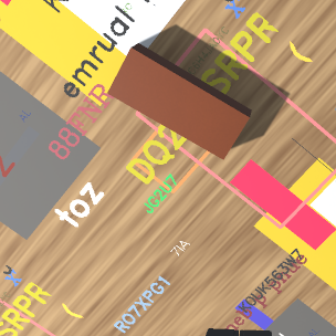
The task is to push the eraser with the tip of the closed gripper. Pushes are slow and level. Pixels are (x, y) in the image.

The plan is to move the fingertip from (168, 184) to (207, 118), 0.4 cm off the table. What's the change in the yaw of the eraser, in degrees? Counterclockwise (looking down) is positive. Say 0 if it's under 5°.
36
